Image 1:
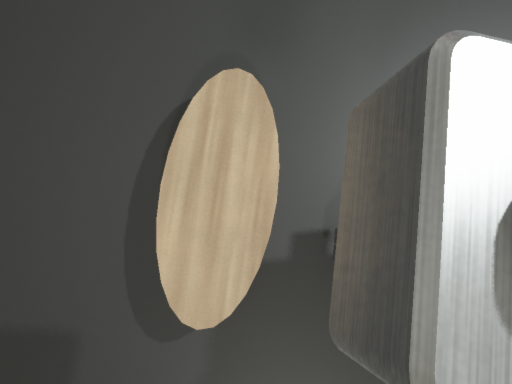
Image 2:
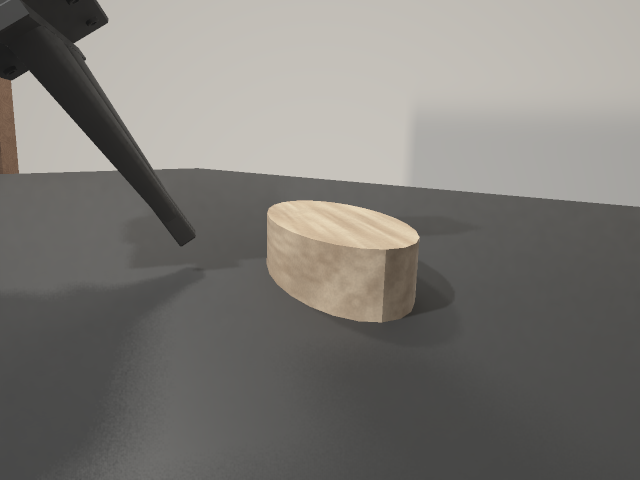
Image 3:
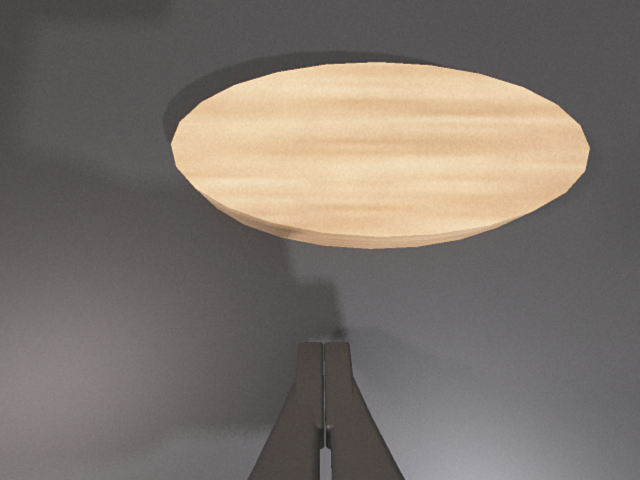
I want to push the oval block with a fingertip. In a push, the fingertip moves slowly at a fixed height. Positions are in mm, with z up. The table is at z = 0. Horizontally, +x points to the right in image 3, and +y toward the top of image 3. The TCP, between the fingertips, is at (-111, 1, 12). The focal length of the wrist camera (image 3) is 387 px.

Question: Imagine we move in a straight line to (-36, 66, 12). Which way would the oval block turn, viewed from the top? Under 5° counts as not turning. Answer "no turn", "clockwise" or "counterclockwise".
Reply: counterclockwise

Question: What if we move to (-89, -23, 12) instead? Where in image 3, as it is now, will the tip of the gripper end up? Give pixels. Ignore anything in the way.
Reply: (405, 444)

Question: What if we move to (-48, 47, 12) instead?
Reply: (533, 193)

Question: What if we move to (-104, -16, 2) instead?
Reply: (348, 406)
